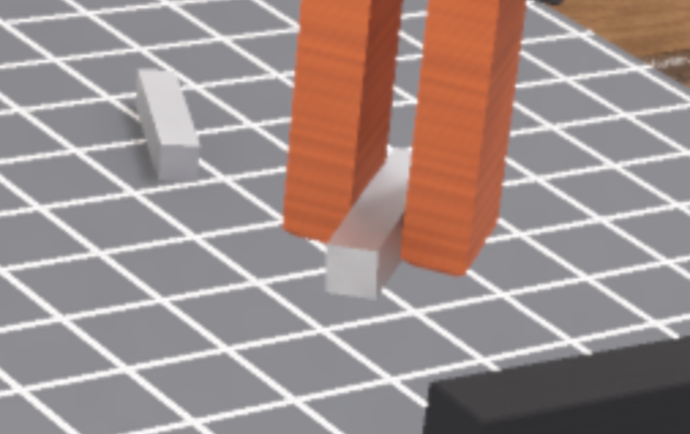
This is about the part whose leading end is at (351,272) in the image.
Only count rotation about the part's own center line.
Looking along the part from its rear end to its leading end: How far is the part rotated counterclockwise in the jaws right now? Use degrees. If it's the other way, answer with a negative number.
-5
